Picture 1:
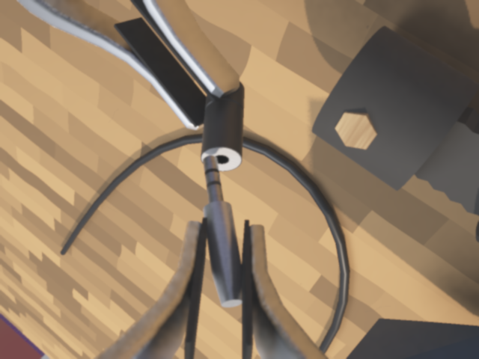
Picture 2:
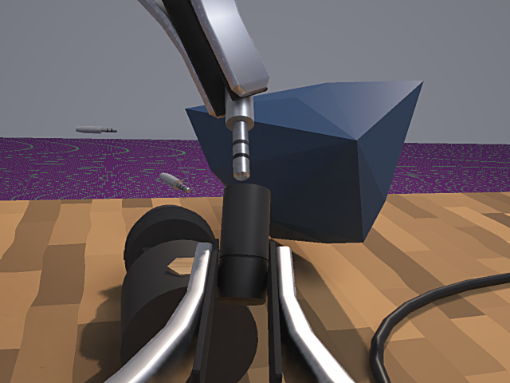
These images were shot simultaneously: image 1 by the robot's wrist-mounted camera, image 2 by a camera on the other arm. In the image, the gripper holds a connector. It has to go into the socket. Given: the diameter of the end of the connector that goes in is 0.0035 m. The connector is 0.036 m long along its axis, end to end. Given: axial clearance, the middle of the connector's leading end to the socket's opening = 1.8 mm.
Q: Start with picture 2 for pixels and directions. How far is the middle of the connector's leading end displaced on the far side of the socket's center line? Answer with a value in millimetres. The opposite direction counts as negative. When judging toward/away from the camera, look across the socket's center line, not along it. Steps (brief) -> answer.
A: Picture 2: tip at (241, 177), socket at (247, 191)
Picture 1: tip at (209, 158), socket at (221, 159)
Let g be the gap along the axis, d the offset away from picture 2's camera, and s the offset to the right in picture 2
s ≈ -1.3 mm
In picture 2 it looks 2.8 mm out along the axis: 0.95 g - 0.32 d = 2.8
In picture 1 it looks -2.8 mm across the axis (right is positive): 0.92 d - 0.4 s = -2.8
Solving: g = 1.7 mm, d = -3.6 mm
Answer: -3.6
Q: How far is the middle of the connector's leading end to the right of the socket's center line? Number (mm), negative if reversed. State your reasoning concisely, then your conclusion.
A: Tip at (241, 177), socket at (247, 191)
Gap along the axis ≈ 1.8 mm
Pushed straight in, it lands at (241, 185)
Its miss has a component of 6.2 px left
Scale that way ≈ 4.64 px/mm
Offset = 6.2 / 4.64 = 1.3 mm
Answer: -1.3
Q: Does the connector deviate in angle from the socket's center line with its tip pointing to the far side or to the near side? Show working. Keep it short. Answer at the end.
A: Tip at (241, 177)
10 mm back along its center line: (240, 138)
If it were straight, that would be at (244, 135)
The difference has a component of 3.3 px to the far side
At about 1.89 px/mm, that's 3.3 / 1.89 = 1.7 mm
Its tail end leans asin(1.7 / 10) = 10° that way, so its tip points to the near side
Answer: Near side
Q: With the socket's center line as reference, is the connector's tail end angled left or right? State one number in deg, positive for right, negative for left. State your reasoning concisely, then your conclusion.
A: Tip at (241, 177)
10 mm back along its center line: (240, 138)
If it were straight, that would be at (244, 135)
The difference has a component of 3.6 px left
At about 4.53 px/mm, that's 3.6 / 4.53 = 0.8 mm
Its tail end leans asin(0.8 / 10) = 5° that way, so its tip points right
Answer: -5
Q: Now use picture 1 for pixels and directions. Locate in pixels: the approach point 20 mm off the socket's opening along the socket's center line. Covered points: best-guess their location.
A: (216, 231)
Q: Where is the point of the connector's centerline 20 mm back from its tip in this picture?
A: (221, 232)
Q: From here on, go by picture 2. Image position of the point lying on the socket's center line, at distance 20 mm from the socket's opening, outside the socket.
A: (251, 109)
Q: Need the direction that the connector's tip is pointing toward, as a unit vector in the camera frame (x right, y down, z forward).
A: [0.04, 0.88, -0.47]
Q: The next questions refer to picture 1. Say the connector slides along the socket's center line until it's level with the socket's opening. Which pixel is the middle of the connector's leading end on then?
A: (210, 152)
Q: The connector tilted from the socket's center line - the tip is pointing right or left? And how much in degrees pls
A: 11° left
